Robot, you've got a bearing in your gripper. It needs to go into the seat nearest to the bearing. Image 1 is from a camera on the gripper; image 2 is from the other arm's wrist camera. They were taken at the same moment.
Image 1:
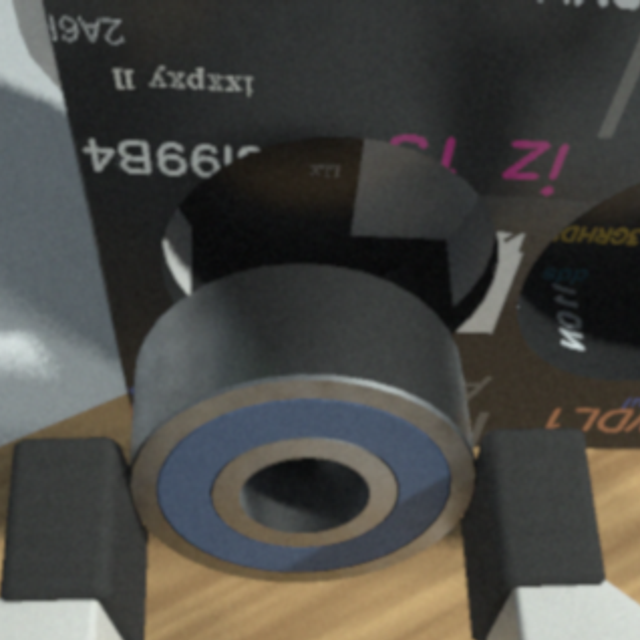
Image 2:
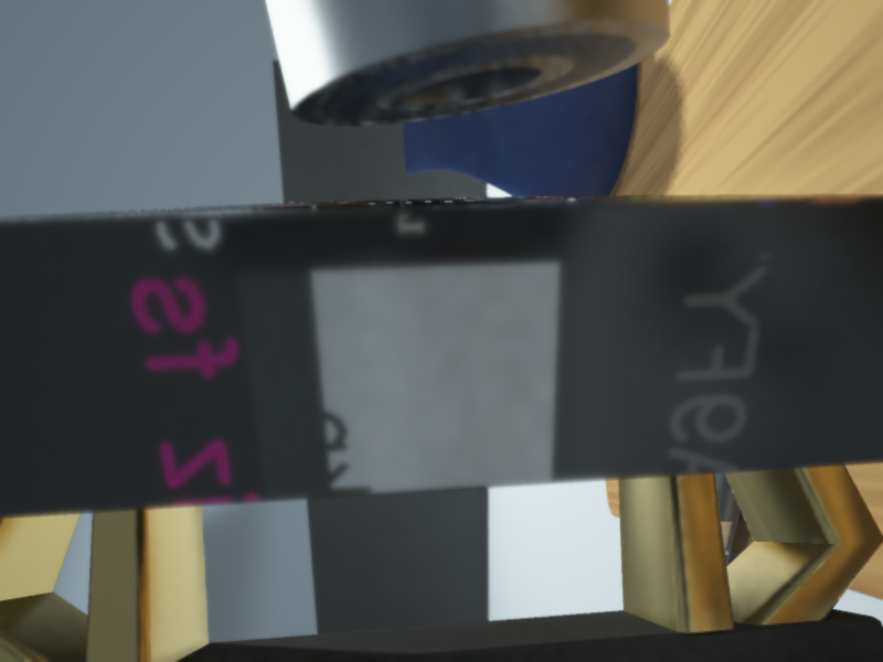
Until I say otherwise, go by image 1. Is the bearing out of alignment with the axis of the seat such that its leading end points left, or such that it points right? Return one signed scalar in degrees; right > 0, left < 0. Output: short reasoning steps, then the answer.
Leading end at [300, 394]
10 mm back along its center line: [303, 468]
If it were straight, that would be at [302, 476]
The difference has a component of 1.6 px right
At about 9.65 px/mm, that's 1.6 / 9.65 = 0.2 mm
Its rear end leans asin(0.2 / 10) = 1° that way, so its leading end points left
=> -1

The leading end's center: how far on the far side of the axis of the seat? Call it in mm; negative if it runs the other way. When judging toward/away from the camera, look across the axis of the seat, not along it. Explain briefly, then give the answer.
Image 1: leading end at [300, 394], seat at [331, 275]
Image 2: leading end at [473, 87], seat at [413, 203]
Let g be the gap along the axis, d the offset away from image 1's camera, and s the offset to the right in image 1
s ≈ -3.8 mm
In image 1 it looks 12.0 mm out along the axis: 0.76 g + 0.65 d + 0.02 s = 12.0
In image 2 it looks 6.2 mm across the axis (right is positive): 0.99 d - 0.11 s = 6.2
Solving: g = 10.9 mm, d = 5.8 mm
=> 5.8

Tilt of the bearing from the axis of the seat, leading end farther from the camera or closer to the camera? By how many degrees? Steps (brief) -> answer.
If it were straight, the bearing would be seen about 56° from end-on
It's seen about 48° from end-on
Its rear end leans 56 - 48 = 8° closer to the camera, so its leading end points farther from the camera
=> 8° farther

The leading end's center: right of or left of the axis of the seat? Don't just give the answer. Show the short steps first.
Leading end at [300, 394], seat at [331, 275]
Gap along the axis ≈ 10.8 mm
Pushed straight in, it lands at [298, 311]
Its miss has a component of 34.8 px left
Scale that way ≈ 9.14 px/mm
Offset = 34.8 / 9.14 = 3.8 mm
=> Left
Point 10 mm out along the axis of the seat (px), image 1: [335, 353]
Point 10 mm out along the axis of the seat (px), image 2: [409, 103]
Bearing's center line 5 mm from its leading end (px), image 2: [465, 30]
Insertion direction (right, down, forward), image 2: [0.03, 0.96, 0.26]
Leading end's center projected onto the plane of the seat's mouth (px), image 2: [474, 202]

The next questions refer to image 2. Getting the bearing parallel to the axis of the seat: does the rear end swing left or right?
Right
